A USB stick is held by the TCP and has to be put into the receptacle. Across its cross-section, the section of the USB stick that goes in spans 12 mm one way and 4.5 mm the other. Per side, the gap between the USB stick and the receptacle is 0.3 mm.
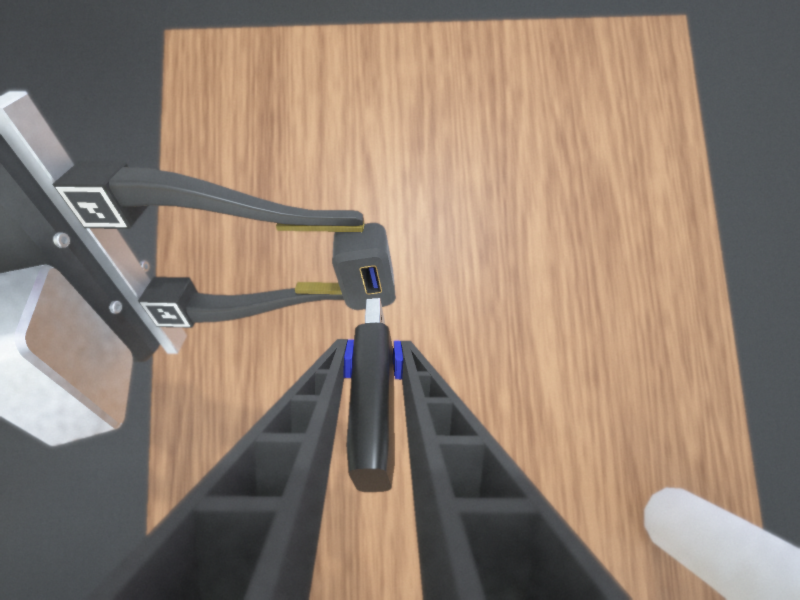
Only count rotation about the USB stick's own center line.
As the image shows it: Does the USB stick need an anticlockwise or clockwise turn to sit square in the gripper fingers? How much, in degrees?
Clockwise, 9.6 degrees
